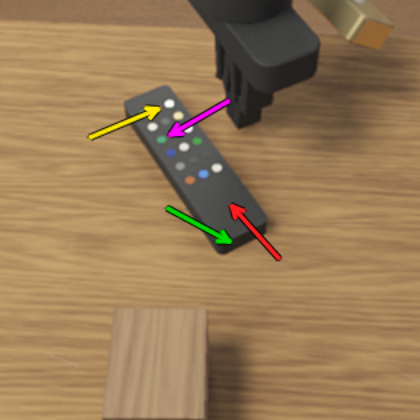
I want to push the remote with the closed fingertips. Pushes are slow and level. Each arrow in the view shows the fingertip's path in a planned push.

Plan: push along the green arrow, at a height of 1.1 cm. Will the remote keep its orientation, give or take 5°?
No.
